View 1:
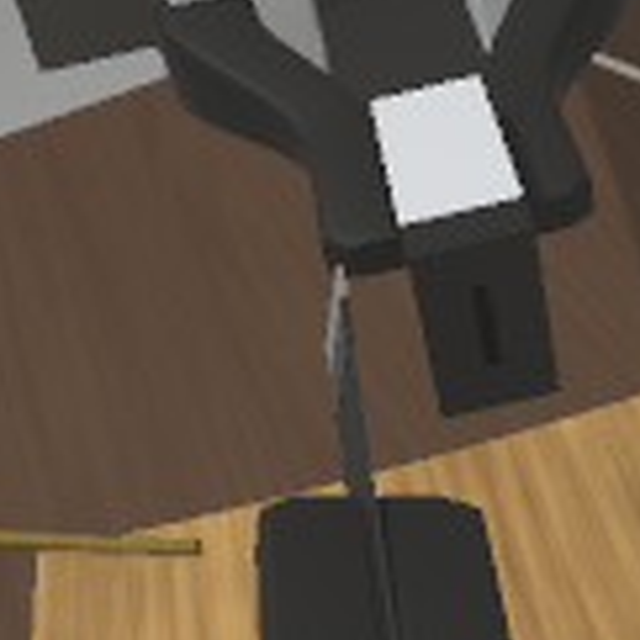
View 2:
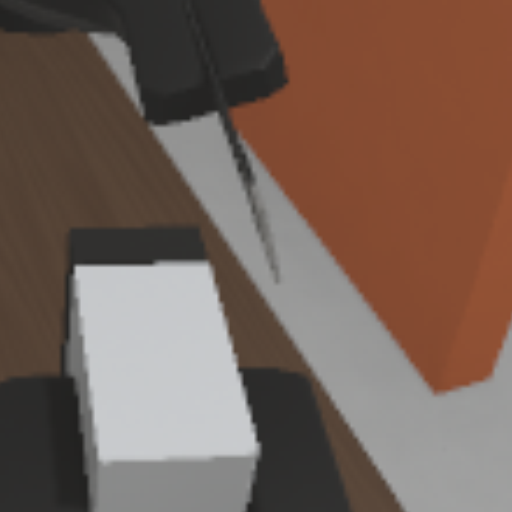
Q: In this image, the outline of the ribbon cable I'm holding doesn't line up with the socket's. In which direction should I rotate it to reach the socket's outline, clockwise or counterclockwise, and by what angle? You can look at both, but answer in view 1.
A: Counterclockwise, 17°.
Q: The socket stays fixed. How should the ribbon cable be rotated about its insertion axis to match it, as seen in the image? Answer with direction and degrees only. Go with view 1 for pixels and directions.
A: counterclockwise 17 degrees
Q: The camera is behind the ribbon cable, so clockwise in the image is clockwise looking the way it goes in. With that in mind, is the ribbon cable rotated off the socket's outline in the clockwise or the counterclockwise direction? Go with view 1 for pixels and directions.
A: It's rotated off in the clockwise direction.
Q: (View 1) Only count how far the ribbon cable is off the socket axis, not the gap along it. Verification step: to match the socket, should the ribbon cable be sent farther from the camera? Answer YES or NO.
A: YES
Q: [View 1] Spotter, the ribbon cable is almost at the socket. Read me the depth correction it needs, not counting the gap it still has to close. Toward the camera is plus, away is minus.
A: -7 mm
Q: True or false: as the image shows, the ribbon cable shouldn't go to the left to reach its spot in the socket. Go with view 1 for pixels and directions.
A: True
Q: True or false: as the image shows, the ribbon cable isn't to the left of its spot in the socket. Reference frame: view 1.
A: False
